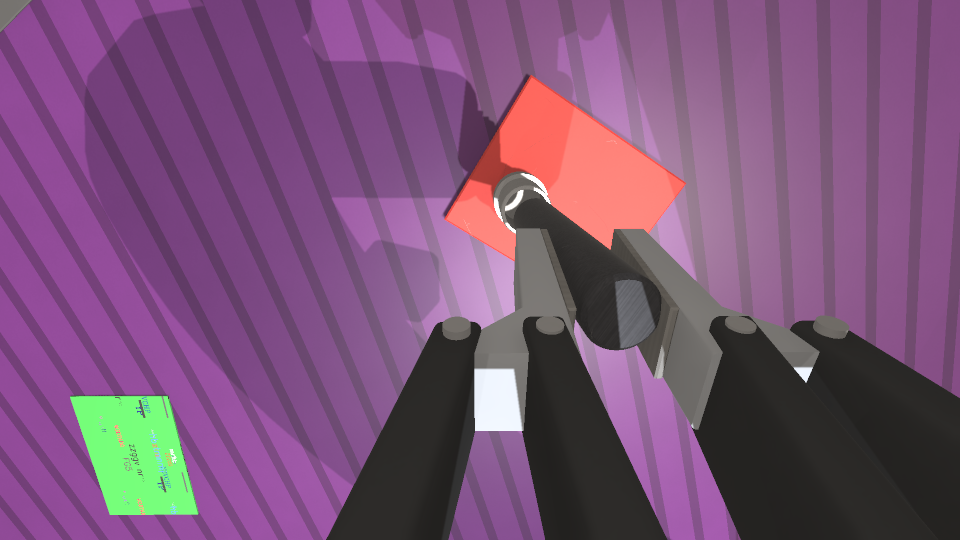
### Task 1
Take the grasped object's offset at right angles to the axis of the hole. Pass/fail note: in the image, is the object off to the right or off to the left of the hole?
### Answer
Off to the right

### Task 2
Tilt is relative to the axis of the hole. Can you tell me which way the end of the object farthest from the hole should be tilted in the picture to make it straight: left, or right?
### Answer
Left

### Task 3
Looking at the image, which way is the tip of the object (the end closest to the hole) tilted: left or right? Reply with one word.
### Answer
left

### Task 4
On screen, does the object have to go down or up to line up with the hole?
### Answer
Up

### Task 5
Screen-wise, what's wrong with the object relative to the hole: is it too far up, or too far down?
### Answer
It's too far down on the screen.

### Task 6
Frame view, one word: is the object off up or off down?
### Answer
down
